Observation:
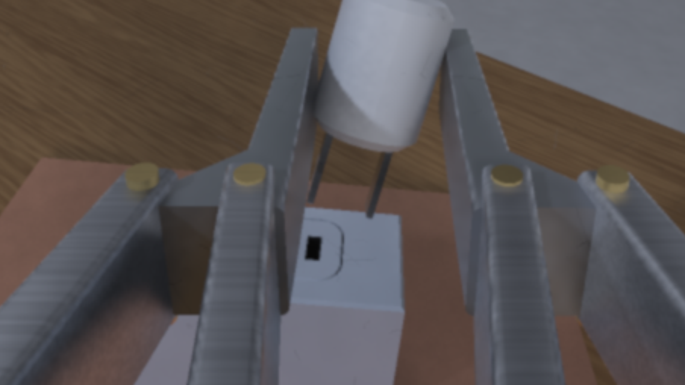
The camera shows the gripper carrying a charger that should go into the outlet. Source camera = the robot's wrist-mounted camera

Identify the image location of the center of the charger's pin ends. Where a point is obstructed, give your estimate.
(339, 205)

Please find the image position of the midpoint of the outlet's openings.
(287, 245)

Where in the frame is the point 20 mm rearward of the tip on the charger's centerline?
(365, 117)

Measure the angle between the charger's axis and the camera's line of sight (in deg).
68.0

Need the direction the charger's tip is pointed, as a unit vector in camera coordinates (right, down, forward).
[-0.28, 0.95, 0.13]

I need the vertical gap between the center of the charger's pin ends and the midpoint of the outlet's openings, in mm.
24

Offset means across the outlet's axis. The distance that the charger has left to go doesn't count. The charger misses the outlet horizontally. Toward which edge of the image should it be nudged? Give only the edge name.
left

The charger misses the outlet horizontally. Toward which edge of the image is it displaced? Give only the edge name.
right

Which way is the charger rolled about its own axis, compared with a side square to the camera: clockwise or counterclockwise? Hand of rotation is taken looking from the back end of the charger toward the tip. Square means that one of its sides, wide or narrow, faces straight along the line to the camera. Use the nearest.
Counterclockwise

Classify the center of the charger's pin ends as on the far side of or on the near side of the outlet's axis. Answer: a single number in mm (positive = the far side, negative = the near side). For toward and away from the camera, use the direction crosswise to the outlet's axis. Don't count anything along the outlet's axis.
-14

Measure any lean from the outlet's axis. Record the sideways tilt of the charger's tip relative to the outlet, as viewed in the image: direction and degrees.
Left, 10.7°

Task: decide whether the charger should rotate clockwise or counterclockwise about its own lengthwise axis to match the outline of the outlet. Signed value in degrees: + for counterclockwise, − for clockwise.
0.0

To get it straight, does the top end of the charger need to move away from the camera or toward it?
Toward

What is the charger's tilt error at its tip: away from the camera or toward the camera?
The tip is off by 15.0° toward the camera.
